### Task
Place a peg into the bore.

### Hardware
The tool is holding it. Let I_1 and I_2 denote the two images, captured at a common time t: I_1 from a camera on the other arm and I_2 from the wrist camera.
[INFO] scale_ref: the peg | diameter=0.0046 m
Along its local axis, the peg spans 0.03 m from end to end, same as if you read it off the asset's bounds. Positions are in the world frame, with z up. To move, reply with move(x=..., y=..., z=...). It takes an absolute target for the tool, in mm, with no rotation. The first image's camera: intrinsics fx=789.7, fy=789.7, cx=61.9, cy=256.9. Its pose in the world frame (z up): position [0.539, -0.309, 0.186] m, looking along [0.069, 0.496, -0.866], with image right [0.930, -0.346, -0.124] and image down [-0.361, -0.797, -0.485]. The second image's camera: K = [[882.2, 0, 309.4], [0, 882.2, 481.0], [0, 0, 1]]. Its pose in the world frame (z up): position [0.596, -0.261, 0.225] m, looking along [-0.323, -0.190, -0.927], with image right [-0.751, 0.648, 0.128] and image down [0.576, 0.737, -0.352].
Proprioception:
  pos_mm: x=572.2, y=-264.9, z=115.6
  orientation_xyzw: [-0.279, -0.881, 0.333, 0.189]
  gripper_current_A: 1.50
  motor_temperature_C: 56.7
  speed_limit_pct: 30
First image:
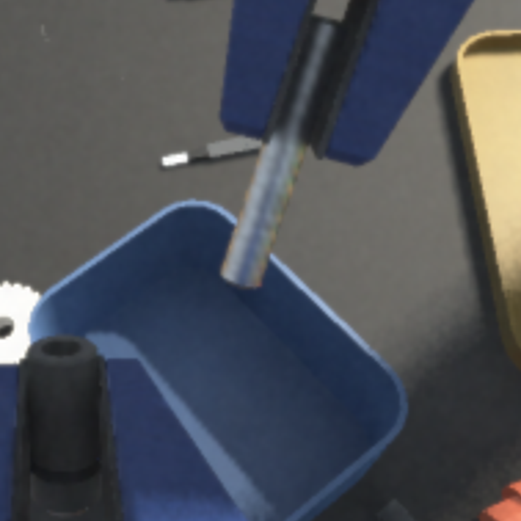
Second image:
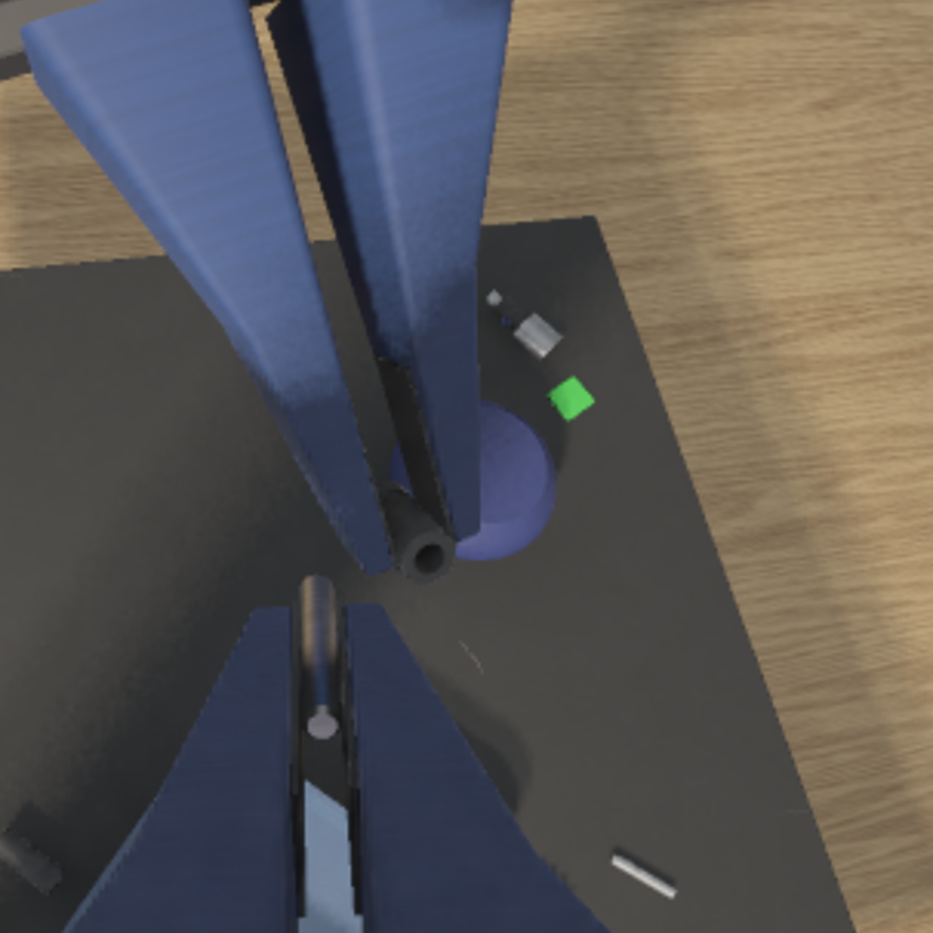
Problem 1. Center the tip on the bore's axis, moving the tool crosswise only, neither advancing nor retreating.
move(x=554.5, y=-250.4, z=110.1)
